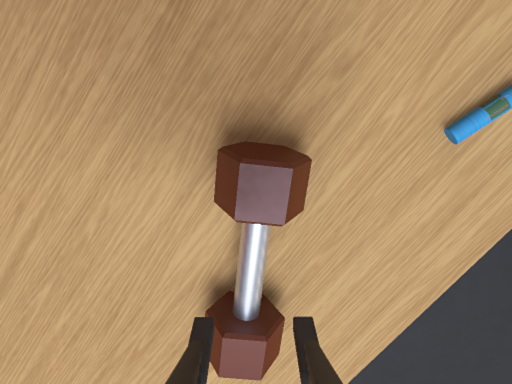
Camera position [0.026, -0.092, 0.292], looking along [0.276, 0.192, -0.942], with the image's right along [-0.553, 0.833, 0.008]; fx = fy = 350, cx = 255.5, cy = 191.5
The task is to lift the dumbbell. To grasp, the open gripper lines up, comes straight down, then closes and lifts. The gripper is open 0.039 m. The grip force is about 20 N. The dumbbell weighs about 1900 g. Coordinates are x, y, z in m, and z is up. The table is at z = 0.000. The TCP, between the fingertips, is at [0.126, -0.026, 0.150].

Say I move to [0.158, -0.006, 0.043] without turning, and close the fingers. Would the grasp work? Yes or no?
No

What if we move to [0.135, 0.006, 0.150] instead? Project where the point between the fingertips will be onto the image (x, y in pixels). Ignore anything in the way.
[295, 362]

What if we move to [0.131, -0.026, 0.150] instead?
[247, 330]

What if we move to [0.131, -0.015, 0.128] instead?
[265, 310]

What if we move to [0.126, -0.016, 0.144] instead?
[269, 323]
